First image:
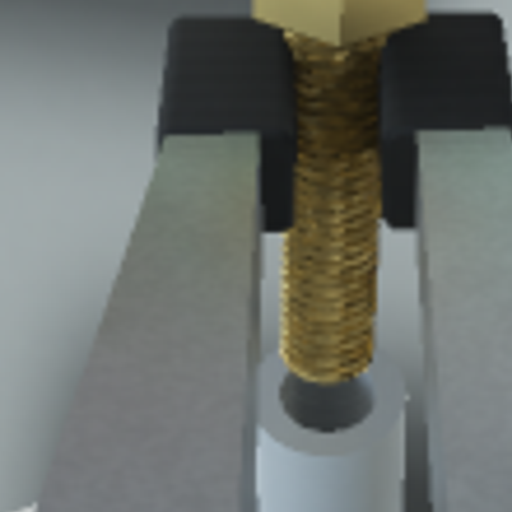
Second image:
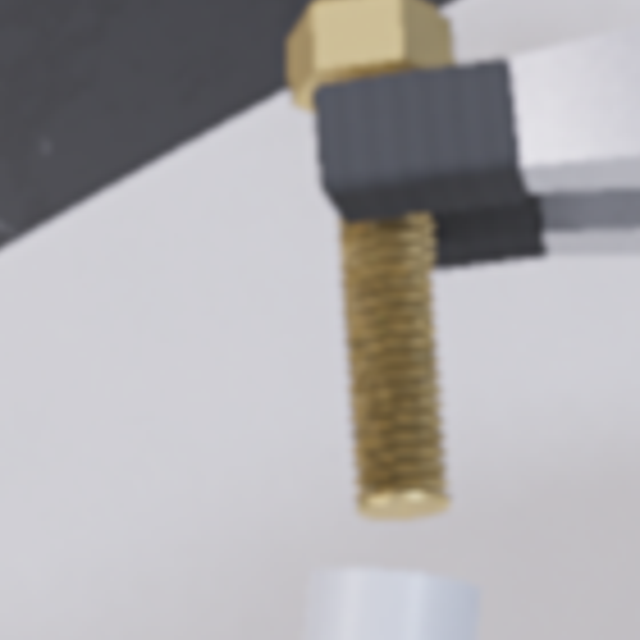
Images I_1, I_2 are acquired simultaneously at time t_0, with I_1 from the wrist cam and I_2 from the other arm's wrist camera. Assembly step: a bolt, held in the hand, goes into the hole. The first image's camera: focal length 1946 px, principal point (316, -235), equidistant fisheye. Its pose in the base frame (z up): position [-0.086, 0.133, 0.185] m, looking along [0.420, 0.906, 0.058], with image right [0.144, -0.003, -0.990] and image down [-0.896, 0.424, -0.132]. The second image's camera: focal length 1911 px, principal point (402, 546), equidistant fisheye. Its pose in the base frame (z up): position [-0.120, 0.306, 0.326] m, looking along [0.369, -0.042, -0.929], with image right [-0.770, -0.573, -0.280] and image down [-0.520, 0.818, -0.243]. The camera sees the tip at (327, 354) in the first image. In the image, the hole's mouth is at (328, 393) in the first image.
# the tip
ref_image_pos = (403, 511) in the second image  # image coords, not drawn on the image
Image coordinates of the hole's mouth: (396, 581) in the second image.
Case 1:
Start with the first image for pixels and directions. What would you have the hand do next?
Swing the bolt's back end 2 degrees left and 10 degrees toward the camera, pivoting on its tip. Then guide it straight in.
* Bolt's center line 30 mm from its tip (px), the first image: (336, 60)
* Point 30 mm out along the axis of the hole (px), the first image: (322, 157)
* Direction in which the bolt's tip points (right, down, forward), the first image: [-0.02, 0.90, 0.43]
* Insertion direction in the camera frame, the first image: [0.02, 0.82, 0.58]
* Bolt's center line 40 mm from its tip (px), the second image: (370, 52)
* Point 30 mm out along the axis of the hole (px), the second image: (432, 216)
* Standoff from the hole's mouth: 5.6 mm
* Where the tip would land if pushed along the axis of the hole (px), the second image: (396, 581)
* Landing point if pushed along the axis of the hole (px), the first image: (328, 393)
